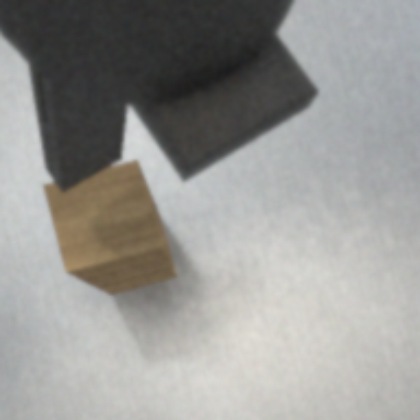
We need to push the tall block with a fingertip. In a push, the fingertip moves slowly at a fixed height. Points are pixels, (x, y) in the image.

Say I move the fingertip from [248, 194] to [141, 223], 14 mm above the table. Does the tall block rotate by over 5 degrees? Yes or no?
Yes
